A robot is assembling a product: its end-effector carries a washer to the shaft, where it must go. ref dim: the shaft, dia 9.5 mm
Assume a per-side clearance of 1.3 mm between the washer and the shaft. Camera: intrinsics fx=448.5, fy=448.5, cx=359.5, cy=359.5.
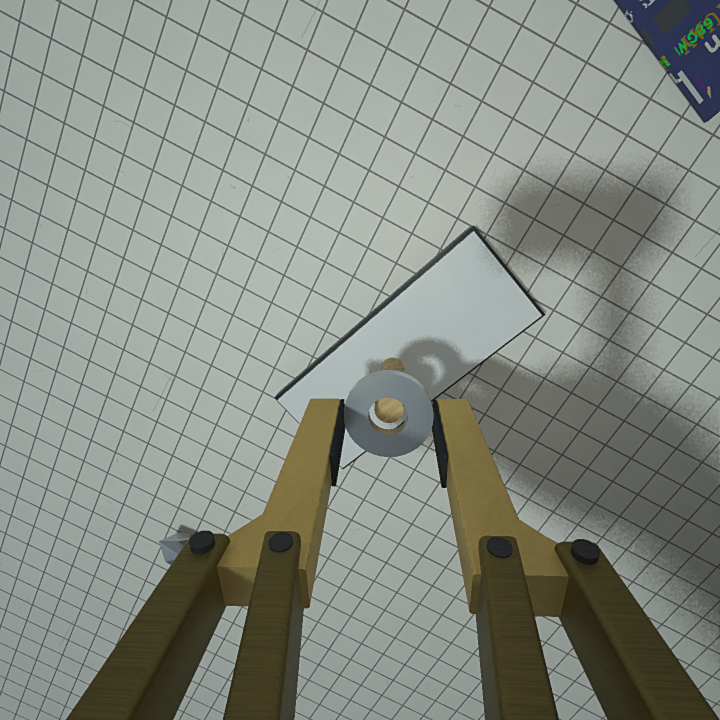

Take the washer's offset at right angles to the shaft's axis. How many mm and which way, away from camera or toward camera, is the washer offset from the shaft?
1.2 mm toward the camera.
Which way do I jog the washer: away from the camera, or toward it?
away
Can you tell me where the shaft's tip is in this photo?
[388, 409]
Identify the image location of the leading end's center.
[388, 411]
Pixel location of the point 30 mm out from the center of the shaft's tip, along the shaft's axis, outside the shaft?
[384, 453]
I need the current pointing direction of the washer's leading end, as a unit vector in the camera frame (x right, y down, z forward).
[0.10, -0.28, 0.96]
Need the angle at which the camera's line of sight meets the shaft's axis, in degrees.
22 degrees
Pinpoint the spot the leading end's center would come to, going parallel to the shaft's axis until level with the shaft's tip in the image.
[388, 406]
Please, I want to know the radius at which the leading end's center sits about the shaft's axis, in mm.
1.2 mm
